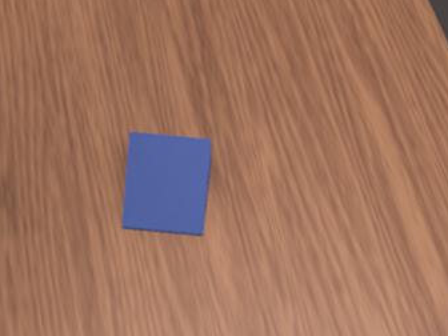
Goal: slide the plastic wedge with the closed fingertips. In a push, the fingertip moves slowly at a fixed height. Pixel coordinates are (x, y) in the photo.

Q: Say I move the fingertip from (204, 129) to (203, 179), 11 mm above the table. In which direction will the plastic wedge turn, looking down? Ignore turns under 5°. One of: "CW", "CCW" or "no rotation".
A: CW
